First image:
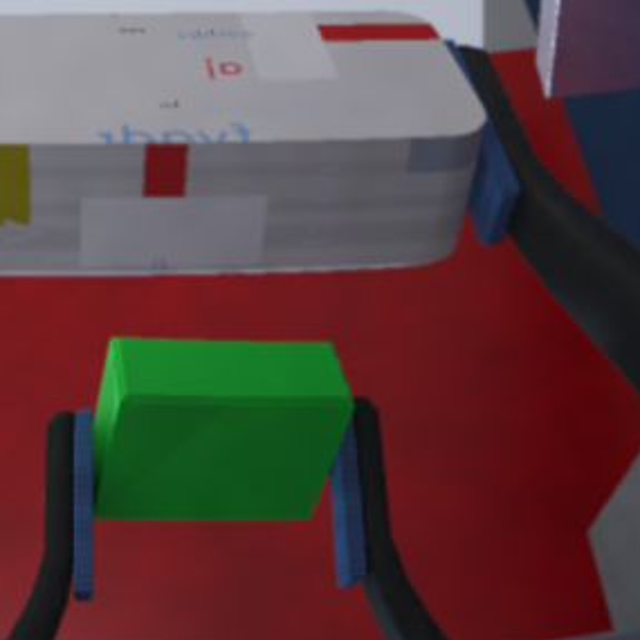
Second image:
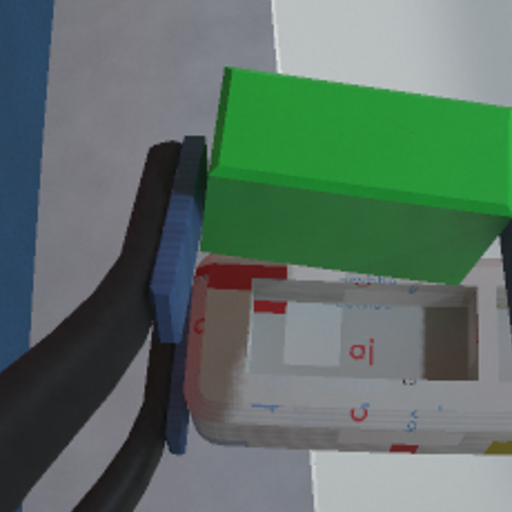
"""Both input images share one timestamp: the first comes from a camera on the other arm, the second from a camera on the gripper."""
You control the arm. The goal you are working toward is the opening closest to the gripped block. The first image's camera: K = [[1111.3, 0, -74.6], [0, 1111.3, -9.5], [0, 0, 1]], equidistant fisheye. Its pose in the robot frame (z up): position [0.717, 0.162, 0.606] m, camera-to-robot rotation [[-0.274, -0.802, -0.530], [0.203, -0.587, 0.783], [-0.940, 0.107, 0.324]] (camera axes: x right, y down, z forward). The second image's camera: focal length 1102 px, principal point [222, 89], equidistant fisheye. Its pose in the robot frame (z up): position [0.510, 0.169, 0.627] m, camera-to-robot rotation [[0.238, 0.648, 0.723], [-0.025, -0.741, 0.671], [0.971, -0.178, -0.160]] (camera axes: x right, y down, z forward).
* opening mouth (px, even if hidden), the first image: [214, 205]
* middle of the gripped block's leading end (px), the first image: [234, 368]
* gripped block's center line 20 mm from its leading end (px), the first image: [199, 481]
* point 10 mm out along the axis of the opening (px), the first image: [206, 281]
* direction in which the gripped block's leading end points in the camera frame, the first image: [0.06, -0.92, -0.39]
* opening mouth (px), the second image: [364, 329]
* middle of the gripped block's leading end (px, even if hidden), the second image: [334, 223]
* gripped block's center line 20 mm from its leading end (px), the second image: [365, 145]
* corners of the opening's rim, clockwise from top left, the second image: [252, 277], [477, 285], [478, 381], [245, 373]
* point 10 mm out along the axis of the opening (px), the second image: [369, 303]
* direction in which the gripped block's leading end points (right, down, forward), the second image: [-0.06, 0.47, 0.88]
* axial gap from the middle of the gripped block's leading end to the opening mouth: 26 mm
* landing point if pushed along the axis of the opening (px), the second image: [327, 304]
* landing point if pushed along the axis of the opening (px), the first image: [258, 186]
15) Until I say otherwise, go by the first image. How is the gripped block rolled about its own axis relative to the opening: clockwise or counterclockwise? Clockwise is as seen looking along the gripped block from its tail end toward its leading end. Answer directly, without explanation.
clockwise
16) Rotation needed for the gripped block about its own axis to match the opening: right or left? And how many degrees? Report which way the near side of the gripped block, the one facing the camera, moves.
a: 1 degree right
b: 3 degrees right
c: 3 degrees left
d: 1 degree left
c
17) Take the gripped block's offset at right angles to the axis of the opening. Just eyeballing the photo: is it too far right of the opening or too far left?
It's too far right.
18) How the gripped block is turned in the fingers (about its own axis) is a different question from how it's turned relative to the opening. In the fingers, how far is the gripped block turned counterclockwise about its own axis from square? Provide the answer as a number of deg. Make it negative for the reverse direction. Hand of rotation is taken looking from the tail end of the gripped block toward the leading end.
-3
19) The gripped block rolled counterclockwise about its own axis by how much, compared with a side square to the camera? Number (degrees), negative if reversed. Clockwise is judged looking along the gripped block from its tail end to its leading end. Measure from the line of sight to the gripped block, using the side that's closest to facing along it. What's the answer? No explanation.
-20
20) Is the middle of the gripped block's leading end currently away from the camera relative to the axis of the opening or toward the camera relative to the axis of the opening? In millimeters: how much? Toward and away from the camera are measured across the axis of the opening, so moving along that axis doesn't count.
away, 4 mm
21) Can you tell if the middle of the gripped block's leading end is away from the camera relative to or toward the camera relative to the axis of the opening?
away
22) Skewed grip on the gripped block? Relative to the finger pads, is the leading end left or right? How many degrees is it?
right, 9 degrees
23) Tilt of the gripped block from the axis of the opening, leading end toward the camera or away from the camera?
away
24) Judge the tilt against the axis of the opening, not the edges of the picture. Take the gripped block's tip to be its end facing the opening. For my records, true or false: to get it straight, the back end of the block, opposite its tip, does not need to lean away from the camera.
False
